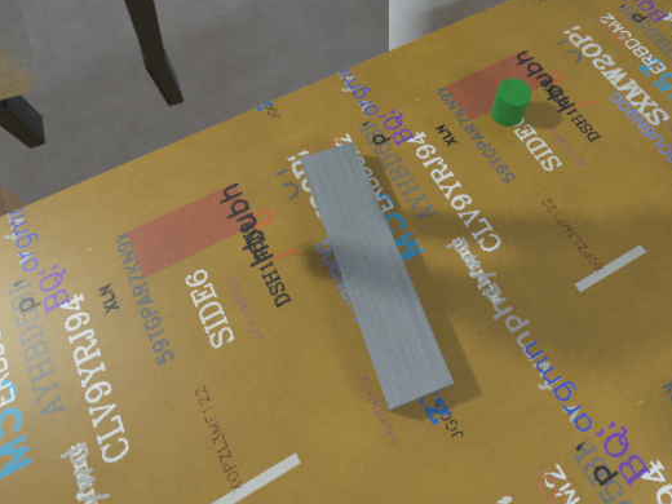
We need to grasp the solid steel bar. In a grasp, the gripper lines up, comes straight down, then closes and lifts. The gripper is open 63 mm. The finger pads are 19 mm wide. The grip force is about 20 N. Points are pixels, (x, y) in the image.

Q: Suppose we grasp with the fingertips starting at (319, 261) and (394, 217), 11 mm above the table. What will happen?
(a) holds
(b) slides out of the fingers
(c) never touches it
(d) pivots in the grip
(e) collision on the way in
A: d
